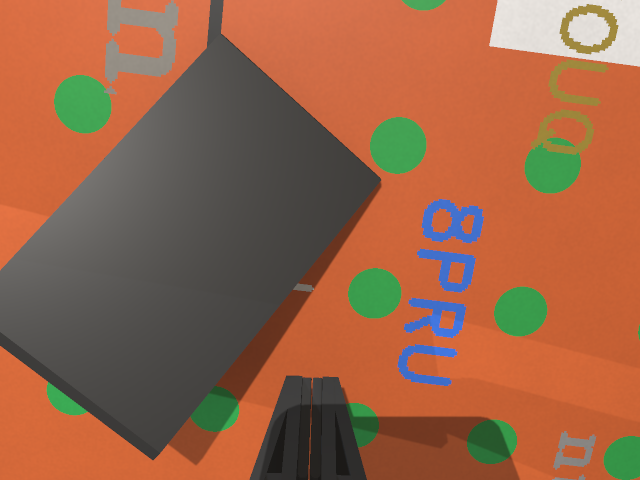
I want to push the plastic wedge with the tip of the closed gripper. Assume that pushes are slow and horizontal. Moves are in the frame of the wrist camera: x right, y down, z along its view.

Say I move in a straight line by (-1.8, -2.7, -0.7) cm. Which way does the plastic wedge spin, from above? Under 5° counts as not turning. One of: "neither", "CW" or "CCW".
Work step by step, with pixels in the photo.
The push goes from (311, 398) to (210, 255).
In the photo, it goes mostly up.
The center of mass is at (166, 265). Projected to the push's height, it's at (161, 271).
The push's line passes right of the center of mass.
Pushing up, right of the center of mass, turns it counterclockwise.
Answer: CCW

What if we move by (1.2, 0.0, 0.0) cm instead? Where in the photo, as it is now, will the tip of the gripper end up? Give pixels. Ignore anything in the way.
(372, 398)
